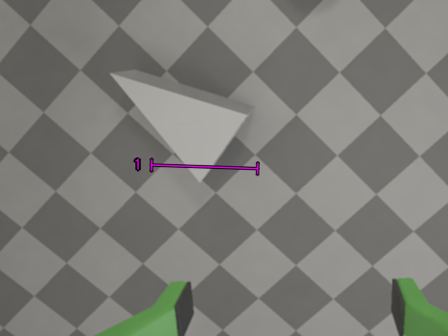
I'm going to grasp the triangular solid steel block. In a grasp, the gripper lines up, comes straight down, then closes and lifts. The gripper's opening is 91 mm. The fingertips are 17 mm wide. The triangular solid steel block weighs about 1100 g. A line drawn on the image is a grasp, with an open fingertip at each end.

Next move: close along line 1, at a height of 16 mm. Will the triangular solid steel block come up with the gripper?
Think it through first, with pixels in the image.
Open fingertips: [151, 165] and [257, 168]
Way in: clear.
The fingers overlap it by 25 mm from their tips.
They meet a corner or a slope.
That's too steep for friction to hold.
Answer: No
